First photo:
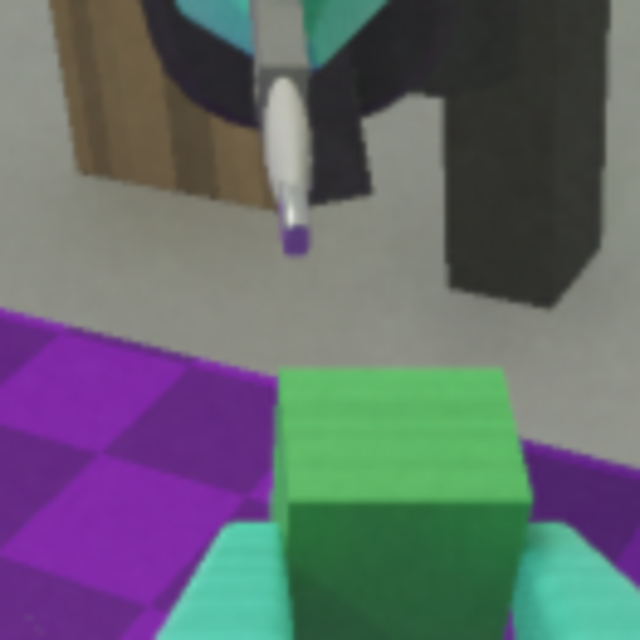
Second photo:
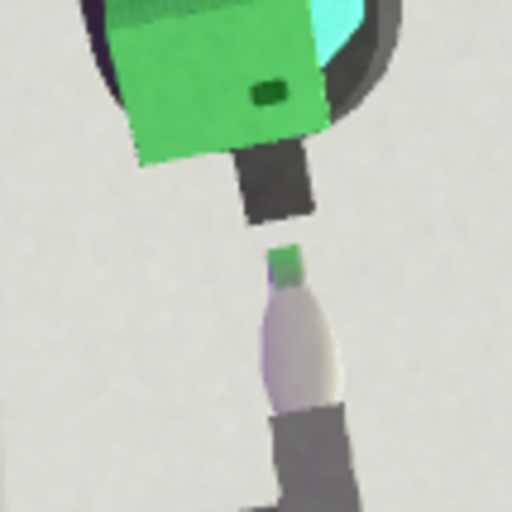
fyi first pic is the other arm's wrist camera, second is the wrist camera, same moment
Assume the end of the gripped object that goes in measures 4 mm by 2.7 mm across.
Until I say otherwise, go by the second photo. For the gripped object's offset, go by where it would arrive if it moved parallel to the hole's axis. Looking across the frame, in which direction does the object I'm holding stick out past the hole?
To the left.
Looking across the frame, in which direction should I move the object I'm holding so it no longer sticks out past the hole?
To the right.
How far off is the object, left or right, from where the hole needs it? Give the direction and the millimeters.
1.0 mm left
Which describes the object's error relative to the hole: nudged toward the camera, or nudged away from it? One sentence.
It's nudged away from the camera.
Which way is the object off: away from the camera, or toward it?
away
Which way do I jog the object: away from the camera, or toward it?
toward
